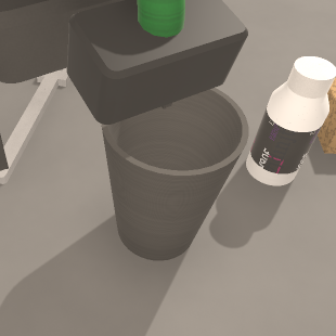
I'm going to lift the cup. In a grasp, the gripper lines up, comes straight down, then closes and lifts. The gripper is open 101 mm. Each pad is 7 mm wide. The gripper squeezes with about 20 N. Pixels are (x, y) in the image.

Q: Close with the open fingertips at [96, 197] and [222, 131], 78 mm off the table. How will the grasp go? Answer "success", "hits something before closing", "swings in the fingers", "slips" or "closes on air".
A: success
